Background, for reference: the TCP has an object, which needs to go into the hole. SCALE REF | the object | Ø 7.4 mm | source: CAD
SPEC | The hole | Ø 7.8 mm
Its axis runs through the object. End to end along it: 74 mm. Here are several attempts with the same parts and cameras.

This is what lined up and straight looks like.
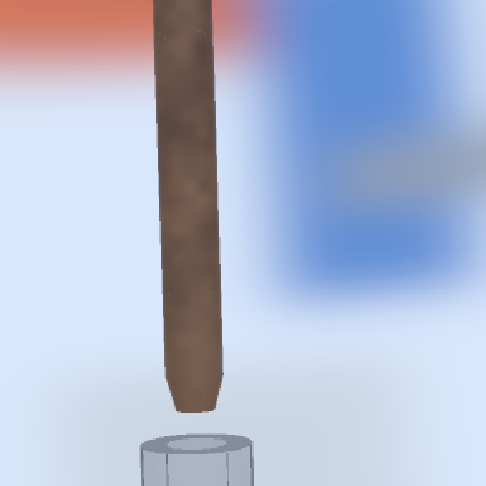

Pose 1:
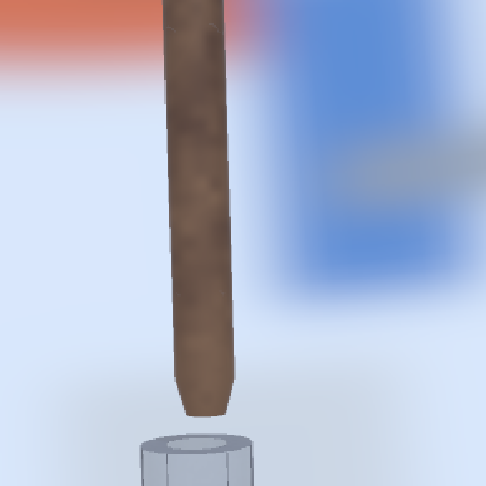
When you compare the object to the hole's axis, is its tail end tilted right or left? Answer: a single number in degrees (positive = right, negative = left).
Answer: 0

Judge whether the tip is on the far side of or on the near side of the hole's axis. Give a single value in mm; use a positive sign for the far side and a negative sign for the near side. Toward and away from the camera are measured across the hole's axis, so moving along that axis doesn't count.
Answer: -3

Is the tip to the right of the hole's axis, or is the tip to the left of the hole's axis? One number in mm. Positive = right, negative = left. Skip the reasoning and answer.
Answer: 1

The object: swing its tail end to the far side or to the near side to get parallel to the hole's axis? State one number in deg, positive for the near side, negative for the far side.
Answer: 0

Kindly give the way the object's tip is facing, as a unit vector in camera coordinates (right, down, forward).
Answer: [0.03, 1.00, 0.06]

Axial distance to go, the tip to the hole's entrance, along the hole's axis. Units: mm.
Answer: 4 mm

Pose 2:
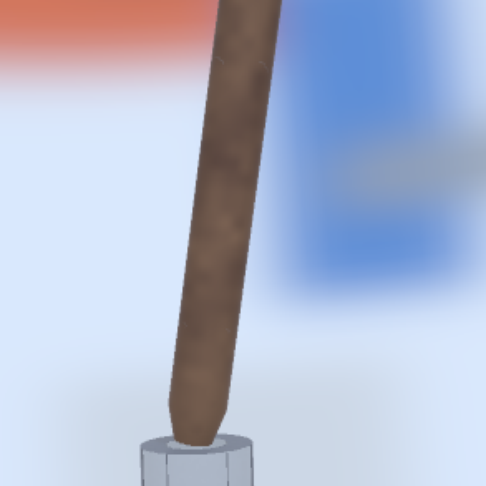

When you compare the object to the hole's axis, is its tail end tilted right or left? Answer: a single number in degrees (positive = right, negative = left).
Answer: 9

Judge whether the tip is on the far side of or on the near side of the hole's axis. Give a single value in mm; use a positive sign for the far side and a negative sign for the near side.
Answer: -1

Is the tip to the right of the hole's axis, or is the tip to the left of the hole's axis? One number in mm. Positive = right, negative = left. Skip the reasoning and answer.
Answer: 0

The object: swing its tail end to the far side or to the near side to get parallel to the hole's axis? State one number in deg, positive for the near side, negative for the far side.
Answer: -6

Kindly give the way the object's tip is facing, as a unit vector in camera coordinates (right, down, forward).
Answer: [-0.13, 0.98, 0.14]

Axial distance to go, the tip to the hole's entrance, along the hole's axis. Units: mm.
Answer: 1 mm
